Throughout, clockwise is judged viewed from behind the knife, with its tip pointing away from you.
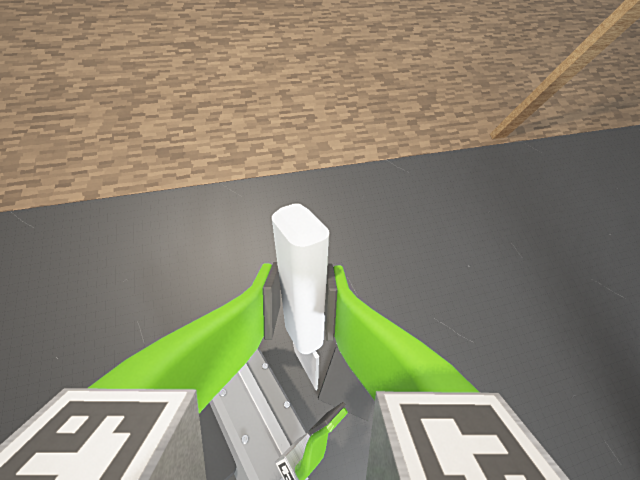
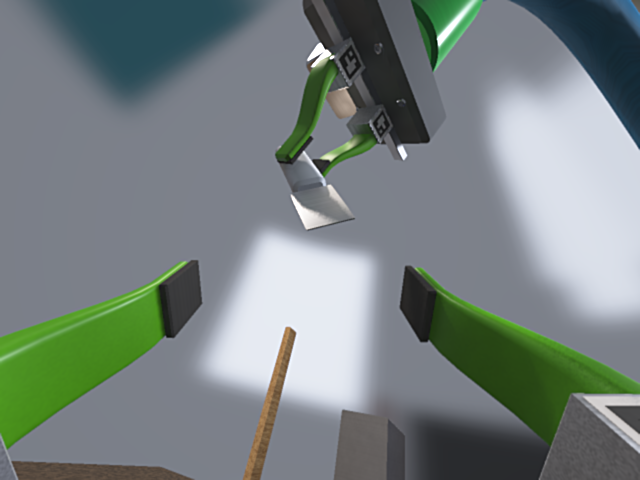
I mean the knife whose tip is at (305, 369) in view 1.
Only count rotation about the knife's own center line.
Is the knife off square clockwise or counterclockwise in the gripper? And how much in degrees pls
Counterclockwise, 31°
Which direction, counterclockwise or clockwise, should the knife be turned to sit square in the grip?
Clockwise
